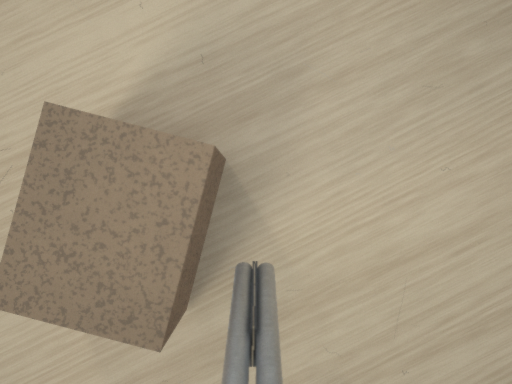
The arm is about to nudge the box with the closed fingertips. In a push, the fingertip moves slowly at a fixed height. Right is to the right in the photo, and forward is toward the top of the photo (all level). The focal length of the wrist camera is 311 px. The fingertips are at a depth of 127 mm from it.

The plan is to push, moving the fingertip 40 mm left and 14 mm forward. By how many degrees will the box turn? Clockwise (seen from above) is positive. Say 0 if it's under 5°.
0

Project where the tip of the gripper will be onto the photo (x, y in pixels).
[157, 243]

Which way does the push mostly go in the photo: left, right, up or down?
left
